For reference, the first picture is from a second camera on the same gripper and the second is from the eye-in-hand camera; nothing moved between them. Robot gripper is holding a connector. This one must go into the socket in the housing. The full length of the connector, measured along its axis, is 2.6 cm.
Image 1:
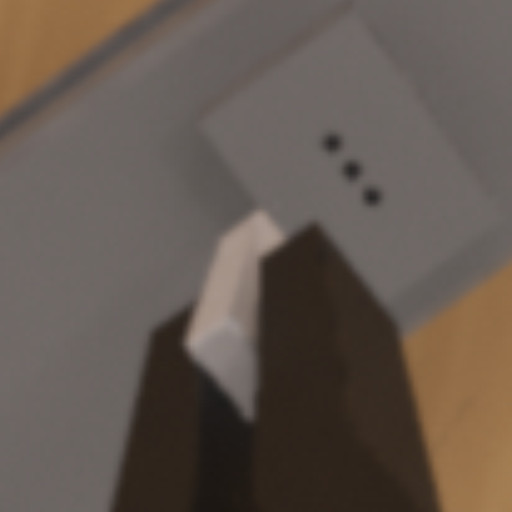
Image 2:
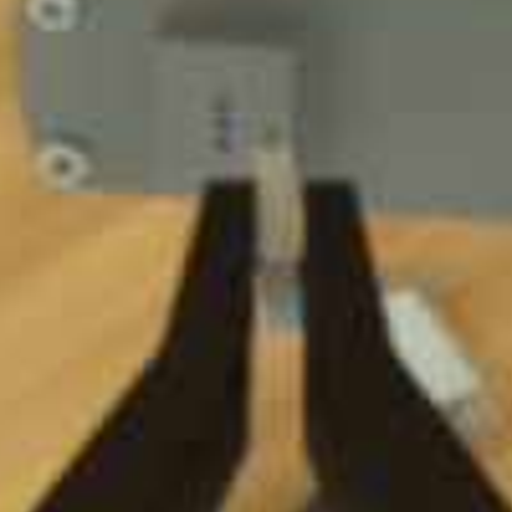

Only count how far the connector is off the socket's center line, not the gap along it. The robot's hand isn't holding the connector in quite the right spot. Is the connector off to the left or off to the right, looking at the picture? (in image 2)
It's off to the right.

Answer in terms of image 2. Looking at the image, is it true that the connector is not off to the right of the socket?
No

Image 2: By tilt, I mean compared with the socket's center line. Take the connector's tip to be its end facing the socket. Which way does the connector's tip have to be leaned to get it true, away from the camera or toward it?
Toward

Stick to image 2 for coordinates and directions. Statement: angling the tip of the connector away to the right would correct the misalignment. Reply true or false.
true

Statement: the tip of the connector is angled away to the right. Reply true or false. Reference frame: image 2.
false

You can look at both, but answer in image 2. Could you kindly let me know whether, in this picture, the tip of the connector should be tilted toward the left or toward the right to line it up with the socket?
The tip should be tilted toward the right.

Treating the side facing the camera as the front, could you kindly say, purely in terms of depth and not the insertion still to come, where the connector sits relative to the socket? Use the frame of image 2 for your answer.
In front of it

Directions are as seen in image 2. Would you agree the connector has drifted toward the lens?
Yes
